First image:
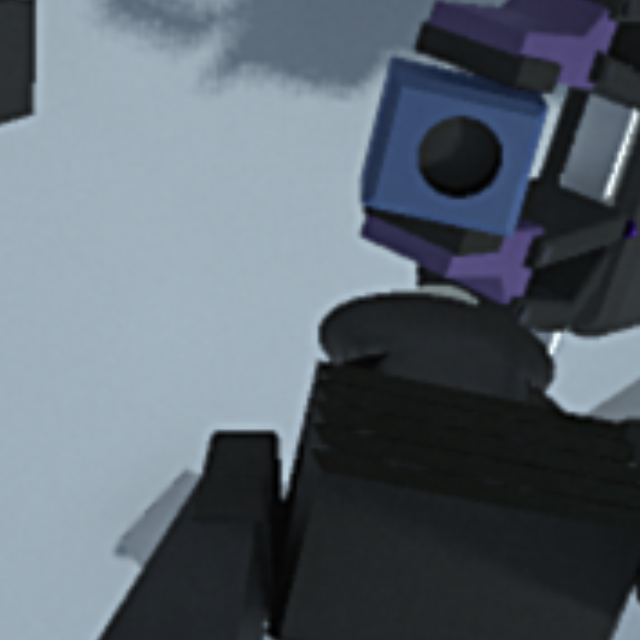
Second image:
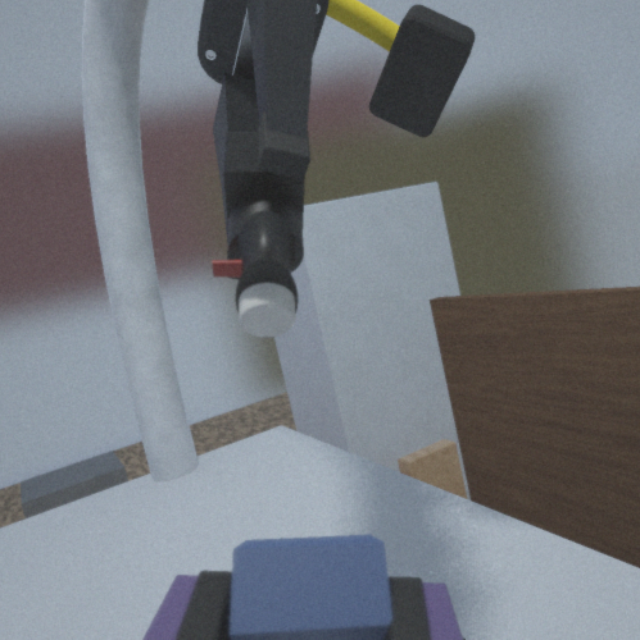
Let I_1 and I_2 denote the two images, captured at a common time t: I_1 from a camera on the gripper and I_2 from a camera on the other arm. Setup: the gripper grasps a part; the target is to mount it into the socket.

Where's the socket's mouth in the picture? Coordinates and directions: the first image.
(460, 157)

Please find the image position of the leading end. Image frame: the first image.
(435, 331)

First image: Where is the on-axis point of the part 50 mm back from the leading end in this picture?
(454, 518)

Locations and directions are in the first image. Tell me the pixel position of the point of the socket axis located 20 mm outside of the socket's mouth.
(470, 189)

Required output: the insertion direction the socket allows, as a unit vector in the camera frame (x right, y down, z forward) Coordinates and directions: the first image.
[-0.07, -0.36, 0.93]

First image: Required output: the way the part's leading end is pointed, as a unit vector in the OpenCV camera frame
[-0.04, -0.37, 0.93]

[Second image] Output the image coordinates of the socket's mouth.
(308, 556)

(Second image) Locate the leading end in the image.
(267, 321)

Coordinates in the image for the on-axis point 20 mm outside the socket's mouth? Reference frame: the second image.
(305, 464)

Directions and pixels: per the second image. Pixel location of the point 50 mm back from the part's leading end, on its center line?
(265, 202)

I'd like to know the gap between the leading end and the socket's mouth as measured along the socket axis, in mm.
65.7 mm

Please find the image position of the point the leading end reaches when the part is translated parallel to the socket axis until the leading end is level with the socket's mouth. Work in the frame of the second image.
(265, 569)

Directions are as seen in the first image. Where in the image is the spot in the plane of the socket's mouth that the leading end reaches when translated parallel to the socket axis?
(412, 192)

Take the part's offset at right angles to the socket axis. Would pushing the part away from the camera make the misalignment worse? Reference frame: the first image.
Yes

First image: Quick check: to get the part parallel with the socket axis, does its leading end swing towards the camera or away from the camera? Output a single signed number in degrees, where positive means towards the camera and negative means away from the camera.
0

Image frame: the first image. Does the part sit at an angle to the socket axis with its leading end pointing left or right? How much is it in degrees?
Right, 2°
